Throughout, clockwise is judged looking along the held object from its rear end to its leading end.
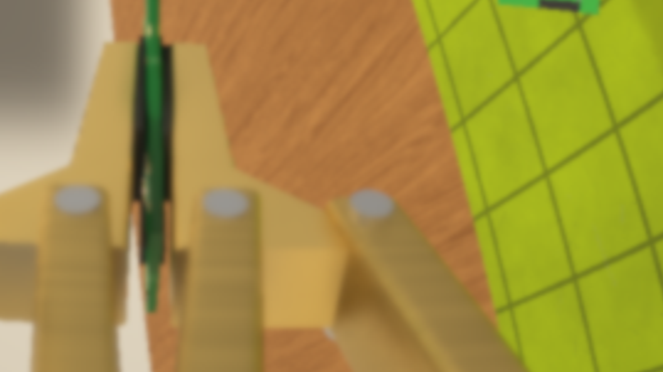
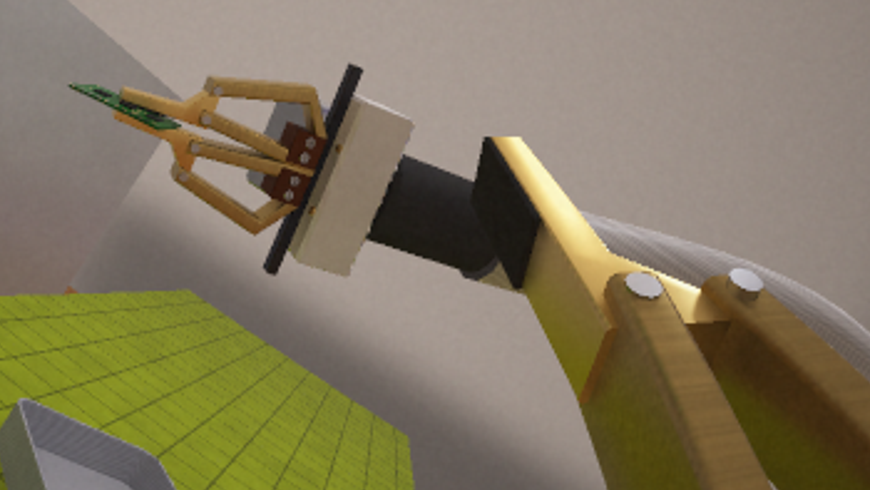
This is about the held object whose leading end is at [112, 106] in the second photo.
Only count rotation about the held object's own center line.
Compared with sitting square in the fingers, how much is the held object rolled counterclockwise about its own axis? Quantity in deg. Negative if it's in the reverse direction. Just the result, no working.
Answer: 1.9
